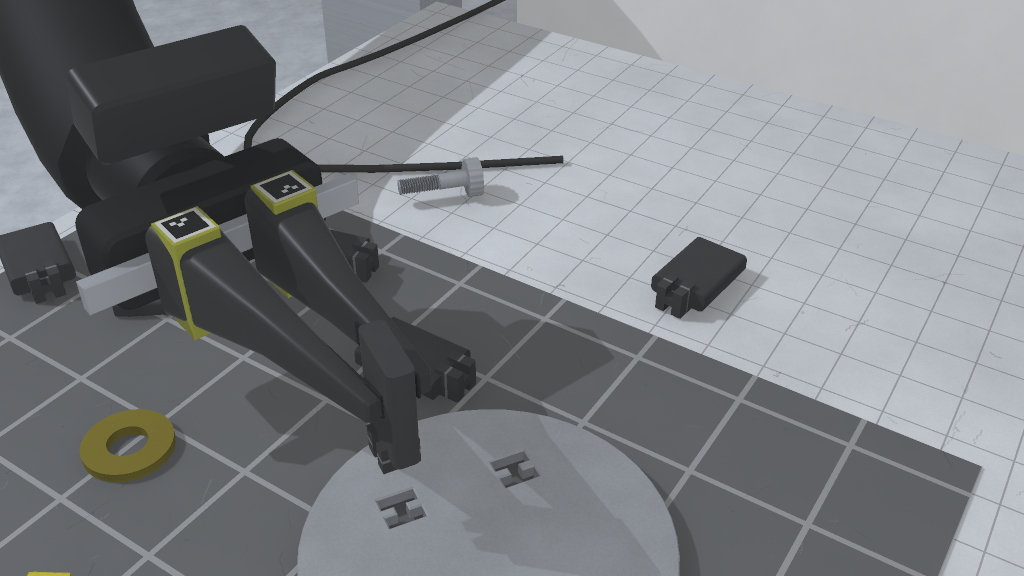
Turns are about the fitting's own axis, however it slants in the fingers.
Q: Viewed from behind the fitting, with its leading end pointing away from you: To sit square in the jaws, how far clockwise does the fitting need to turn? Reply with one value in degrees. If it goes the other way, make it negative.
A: -14
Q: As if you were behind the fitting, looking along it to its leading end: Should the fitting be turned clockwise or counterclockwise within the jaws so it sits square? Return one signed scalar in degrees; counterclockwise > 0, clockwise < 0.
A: 14
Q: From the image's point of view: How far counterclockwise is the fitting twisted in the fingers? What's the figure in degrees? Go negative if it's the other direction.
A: -14
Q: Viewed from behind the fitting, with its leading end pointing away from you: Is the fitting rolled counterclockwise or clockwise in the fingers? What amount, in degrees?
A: Clockwise, 14°
